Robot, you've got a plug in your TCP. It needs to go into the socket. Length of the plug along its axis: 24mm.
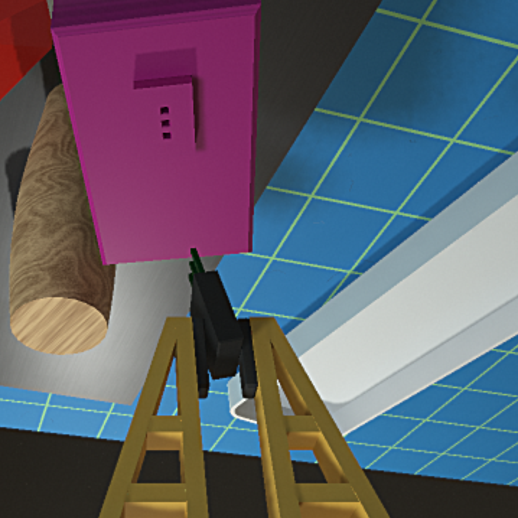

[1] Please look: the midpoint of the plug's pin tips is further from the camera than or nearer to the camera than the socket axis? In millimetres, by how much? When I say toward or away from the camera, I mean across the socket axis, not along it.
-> Further, 3.3 mm
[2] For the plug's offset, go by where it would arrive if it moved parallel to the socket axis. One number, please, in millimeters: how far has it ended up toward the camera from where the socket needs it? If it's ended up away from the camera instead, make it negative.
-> -3.3 mm
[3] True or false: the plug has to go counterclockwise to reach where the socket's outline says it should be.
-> True.
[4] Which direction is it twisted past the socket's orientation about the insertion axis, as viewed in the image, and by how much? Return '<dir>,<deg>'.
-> clockwise,7
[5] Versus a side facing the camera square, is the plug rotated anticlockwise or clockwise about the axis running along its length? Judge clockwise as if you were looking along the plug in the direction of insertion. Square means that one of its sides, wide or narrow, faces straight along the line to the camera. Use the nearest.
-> Clockwise
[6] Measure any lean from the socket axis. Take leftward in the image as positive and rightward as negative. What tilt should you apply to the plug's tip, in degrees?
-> -12°
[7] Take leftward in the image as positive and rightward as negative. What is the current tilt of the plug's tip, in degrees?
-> 12°
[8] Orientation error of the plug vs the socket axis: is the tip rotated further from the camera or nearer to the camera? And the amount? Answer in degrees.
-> Further, 1°
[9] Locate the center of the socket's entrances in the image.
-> [166, 123]
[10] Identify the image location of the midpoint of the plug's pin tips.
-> [191, 262]
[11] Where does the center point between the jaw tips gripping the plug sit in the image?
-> [219, 324]
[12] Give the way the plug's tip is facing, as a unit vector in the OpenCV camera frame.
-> [-0.20, -0.77, 0.61]
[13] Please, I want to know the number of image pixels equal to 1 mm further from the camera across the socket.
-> 3.6
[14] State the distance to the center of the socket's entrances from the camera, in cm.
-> 16.5 cm
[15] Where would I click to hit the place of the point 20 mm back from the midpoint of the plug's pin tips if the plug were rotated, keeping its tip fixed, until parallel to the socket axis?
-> [198, 346]
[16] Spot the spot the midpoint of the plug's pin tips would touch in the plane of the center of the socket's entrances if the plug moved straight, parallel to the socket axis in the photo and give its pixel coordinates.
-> [181, 134]
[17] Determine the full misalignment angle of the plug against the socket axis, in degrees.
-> 12°
